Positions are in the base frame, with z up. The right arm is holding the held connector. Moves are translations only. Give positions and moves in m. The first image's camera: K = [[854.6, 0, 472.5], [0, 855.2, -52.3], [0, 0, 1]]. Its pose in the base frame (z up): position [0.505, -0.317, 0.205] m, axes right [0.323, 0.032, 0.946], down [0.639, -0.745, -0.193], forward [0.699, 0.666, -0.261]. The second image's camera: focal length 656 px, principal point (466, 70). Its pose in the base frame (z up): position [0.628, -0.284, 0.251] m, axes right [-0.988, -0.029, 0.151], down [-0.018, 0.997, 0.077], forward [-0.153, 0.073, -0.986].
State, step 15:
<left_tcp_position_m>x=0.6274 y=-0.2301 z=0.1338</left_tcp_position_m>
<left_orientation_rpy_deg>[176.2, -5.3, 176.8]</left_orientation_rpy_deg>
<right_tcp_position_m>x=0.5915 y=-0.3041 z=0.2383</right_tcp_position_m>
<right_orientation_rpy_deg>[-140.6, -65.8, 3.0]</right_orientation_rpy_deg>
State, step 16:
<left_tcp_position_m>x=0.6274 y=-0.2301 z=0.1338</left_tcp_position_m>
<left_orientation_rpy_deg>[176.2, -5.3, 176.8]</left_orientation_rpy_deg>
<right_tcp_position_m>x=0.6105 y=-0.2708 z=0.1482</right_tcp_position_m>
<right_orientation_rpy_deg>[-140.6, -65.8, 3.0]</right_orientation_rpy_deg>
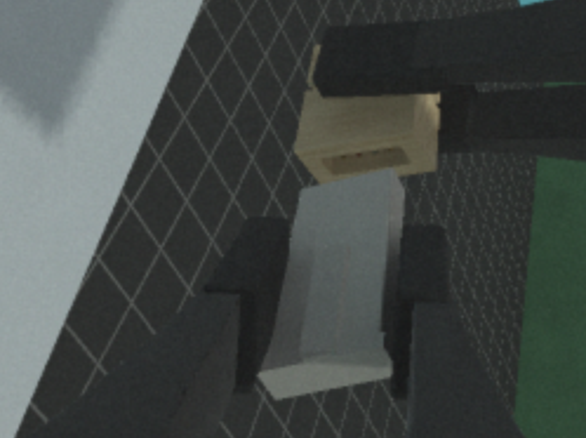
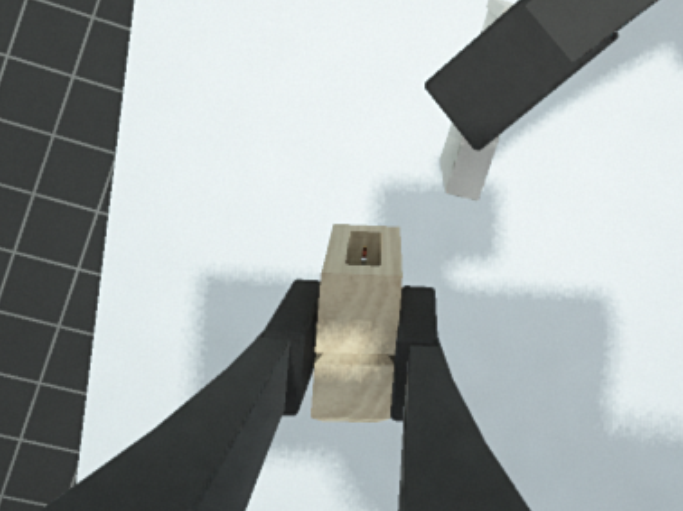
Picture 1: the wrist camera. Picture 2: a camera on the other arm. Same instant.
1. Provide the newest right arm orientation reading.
[-140.6, -65.8, 3.0]

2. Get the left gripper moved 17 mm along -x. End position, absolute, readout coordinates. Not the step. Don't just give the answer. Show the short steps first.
Now at x=0.6274 y=-0.2301 z=0.1338
Move by x=-0.0170 y=0.0000 z=0.0000
x: 0.6274 - 0.0170 = 0.6104
y: -0.2301 + 0.0000 = -0.2301
z: 0.1338 + 0.0000 = 0.1338
Final answer: x=0.6104 y=-0.2301 z=0.1338
